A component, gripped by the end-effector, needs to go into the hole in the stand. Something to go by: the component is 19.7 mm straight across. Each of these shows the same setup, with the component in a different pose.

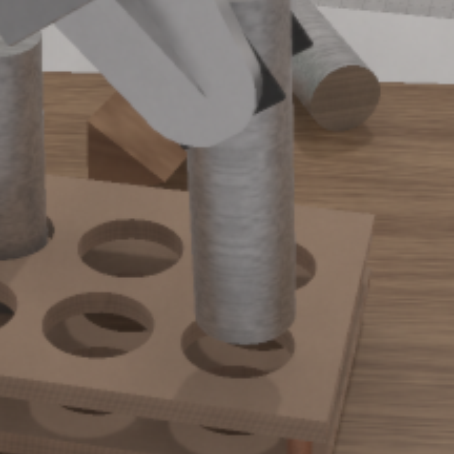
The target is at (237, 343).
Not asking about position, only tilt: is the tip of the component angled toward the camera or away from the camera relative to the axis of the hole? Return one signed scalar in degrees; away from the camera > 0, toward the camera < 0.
+2
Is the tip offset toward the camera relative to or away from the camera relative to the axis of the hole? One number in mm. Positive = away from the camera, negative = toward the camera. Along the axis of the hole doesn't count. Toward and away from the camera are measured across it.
-6.5
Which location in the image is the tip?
(245, 312)
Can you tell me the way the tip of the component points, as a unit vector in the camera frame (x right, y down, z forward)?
[0.05, 0.85, 0.53]

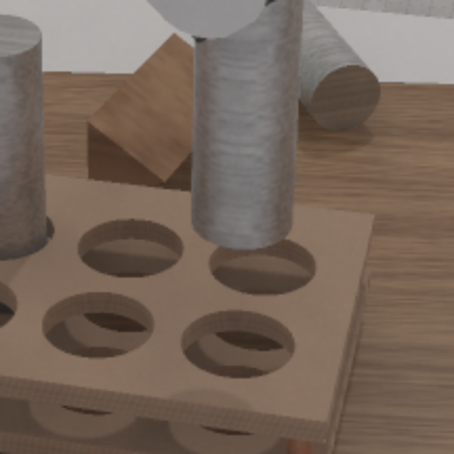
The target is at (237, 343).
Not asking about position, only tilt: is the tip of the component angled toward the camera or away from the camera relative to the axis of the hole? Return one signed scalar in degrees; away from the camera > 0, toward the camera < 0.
0
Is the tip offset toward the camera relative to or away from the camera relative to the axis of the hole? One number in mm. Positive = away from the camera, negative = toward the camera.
0.0
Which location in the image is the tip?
(241, 221)
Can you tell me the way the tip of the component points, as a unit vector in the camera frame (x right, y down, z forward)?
[0.00, 0.87, 0.50]

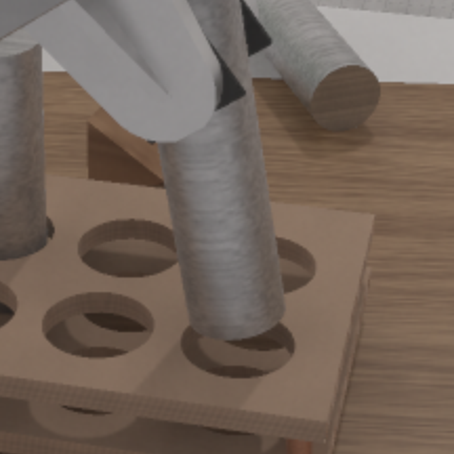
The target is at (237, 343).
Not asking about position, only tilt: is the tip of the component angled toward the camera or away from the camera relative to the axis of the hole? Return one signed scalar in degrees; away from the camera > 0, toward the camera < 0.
-2
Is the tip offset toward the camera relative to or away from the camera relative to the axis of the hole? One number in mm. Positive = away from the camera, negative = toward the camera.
+3.5
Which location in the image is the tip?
(237, 311)
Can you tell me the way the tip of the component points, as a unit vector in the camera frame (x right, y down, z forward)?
[0.16, 0.87, 0.46]

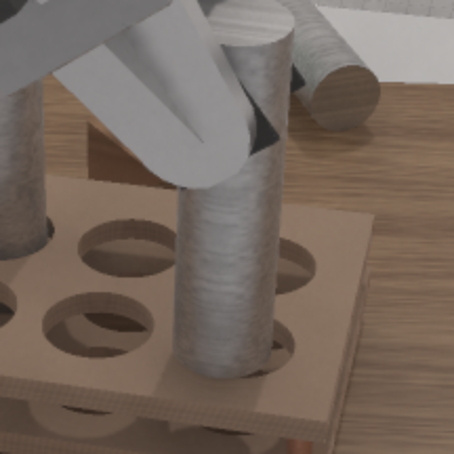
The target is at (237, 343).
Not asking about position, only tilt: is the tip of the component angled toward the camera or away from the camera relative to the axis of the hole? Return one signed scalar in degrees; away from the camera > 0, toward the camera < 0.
+2
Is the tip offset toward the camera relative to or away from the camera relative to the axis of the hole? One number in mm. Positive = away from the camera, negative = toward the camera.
-4.7
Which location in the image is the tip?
(221, 346)
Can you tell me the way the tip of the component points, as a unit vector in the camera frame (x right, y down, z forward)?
[-0.02, 0.85, 0.53]

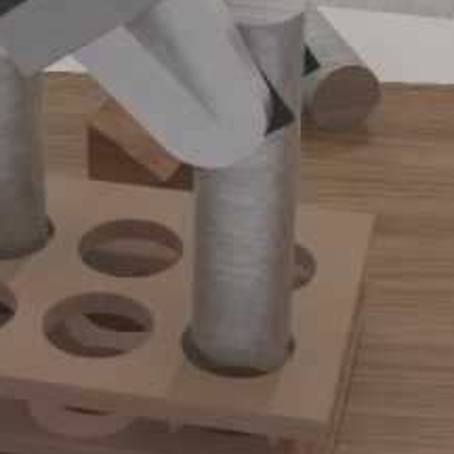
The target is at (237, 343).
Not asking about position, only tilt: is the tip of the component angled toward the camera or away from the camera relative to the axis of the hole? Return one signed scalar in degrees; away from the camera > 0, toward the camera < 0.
0
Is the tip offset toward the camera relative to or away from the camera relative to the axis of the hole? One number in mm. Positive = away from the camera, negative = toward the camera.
-0.7
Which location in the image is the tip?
(240, 333)
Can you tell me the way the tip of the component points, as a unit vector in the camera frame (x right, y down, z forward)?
[0.00, 0.87, 0.50]

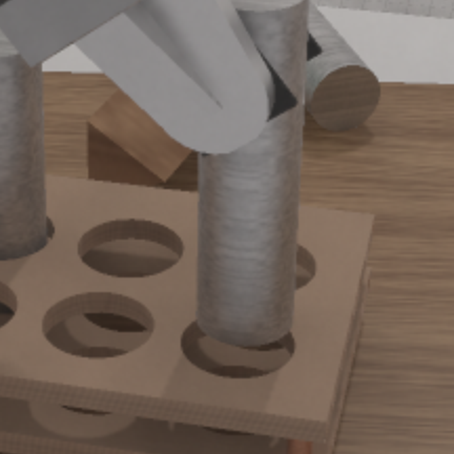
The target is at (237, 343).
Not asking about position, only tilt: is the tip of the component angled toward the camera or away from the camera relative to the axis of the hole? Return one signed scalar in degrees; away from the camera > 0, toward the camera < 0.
0
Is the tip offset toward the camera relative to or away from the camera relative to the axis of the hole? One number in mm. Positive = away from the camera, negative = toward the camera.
+4.7
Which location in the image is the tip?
(244, 317)
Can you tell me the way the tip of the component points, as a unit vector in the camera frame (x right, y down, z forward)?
[0.00, 0.87, 0.50]

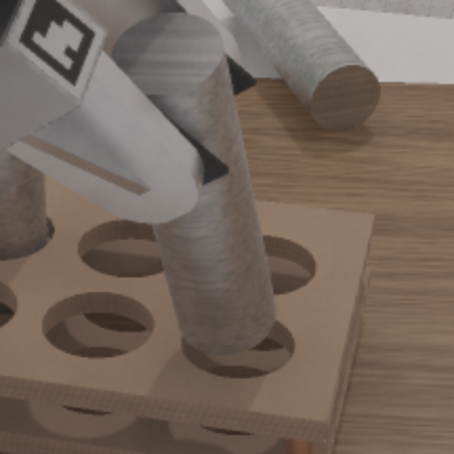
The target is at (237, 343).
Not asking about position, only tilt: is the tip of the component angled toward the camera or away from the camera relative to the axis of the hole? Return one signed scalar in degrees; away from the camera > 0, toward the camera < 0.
+17
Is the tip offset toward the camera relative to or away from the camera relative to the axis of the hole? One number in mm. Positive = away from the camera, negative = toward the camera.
-1.7
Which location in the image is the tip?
(227, 314)
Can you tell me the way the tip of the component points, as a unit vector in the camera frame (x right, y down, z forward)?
[0.17, 0.67, 0.72]

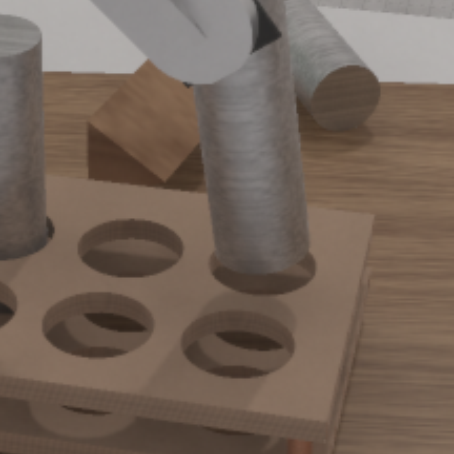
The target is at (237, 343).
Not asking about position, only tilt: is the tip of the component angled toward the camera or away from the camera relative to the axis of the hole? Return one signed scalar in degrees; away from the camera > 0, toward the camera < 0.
+2
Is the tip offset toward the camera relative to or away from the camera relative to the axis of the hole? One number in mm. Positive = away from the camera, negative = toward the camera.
+18.4
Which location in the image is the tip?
(262, 246)
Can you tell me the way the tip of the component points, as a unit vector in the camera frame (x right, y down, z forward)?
[0.13, 0.85, 0.52]
